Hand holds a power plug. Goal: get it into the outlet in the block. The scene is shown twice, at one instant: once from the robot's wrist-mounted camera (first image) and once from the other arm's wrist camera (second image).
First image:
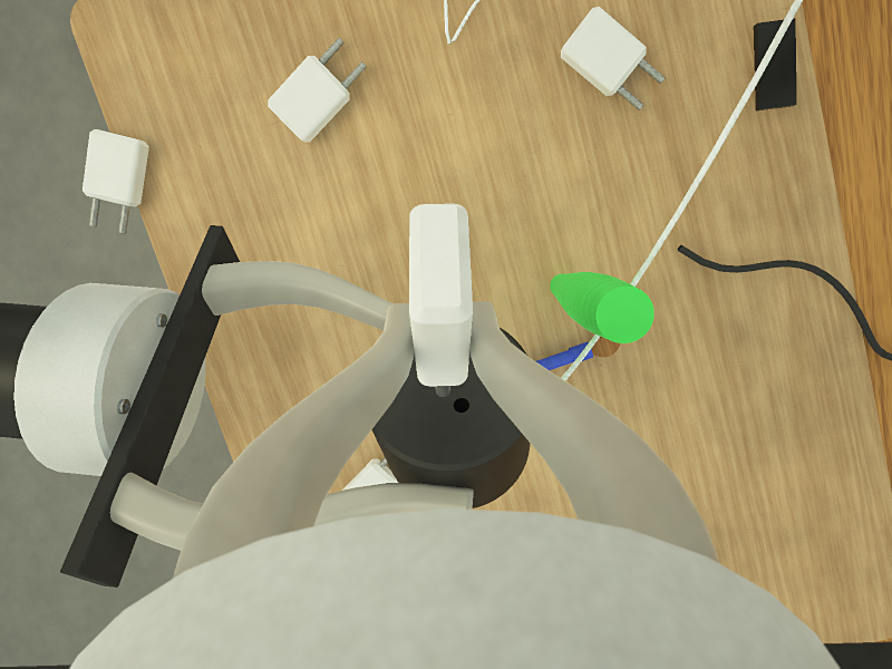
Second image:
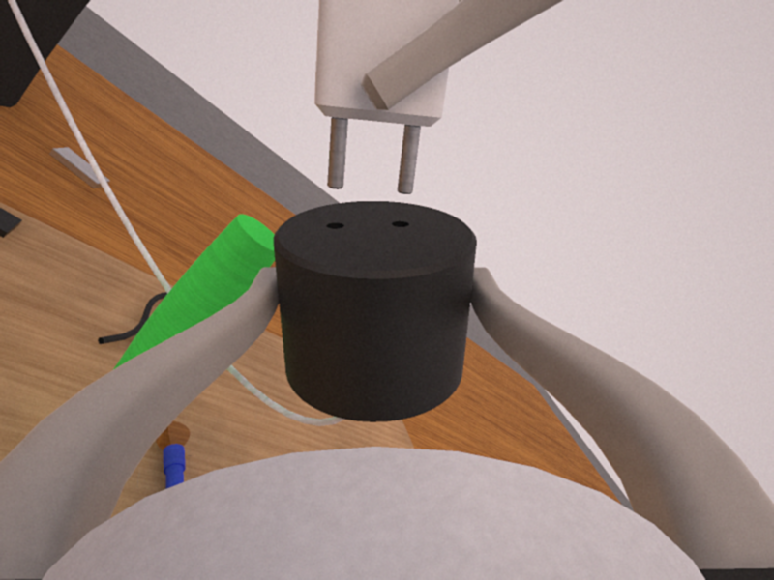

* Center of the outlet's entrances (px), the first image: (461, 378)
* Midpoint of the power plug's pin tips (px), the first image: (442, 362)
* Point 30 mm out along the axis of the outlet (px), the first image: (455, 329)
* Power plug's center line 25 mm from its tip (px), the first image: (441, 325)
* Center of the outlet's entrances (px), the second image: (368, 224)
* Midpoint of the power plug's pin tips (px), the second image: (370, 190)
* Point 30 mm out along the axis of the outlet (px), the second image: (368, 117)
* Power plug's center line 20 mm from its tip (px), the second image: (377, 112)
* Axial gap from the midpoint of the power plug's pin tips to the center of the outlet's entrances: 11.7 mm
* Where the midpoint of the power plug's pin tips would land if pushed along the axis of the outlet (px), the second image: (370, 231)
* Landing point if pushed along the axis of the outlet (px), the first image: (445, 380)
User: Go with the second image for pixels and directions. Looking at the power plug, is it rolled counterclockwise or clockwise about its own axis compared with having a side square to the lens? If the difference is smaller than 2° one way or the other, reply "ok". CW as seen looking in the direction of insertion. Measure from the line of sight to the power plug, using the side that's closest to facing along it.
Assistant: Counterclockwise
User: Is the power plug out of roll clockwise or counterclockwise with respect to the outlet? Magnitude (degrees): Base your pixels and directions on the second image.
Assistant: 1° counterclockwise
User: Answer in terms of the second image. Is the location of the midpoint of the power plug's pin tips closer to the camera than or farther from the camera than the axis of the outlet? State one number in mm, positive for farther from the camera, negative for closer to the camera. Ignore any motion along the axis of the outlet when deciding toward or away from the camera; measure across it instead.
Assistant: -5.1
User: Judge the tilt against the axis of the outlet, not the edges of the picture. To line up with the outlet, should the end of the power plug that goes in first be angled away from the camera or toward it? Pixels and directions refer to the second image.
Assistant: away
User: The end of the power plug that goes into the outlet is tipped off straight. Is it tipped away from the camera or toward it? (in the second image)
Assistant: toward
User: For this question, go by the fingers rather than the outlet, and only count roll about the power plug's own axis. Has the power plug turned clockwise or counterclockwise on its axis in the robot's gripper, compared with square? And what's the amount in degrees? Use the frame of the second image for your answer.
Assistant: 0°
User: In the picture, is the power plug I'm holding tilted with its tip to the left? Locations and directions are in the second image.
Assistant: Yes
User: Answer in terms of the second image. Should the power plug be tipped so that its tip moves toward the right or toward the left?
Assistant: Its tip should move toward the right.
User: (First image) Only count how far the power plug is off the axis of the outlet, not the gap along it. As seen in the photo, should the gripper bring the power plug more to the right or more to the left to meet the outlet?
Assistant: It should bring it more to the right.
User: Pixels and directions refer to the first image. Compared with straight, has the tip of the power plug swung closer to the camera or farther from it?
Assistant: farther
